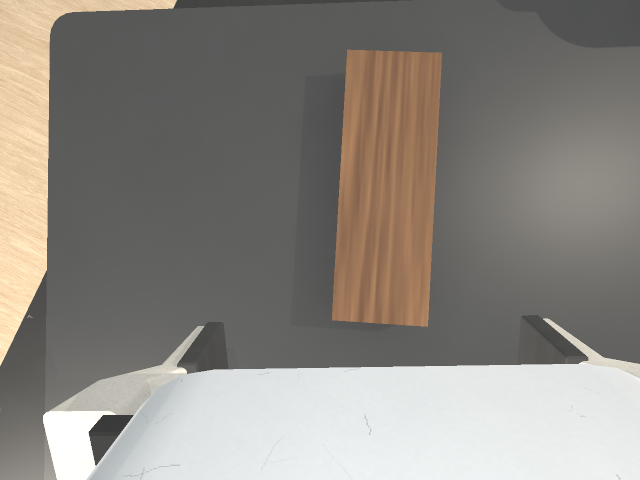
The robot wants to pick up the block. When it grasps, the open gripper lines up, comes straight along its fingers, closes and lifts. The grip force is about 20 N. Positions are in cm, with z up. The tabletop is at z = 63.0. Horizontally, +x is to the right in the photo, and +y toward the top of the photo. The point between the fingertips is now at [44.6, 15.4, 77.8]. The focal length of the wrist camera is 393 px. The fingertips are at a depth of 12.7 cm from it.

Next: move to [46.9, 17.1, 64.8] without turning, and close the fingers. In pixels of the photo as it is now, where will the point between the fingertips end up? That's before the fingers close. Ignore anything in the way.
[389, 269]

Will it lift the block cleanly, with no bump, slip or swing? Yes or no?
Yes
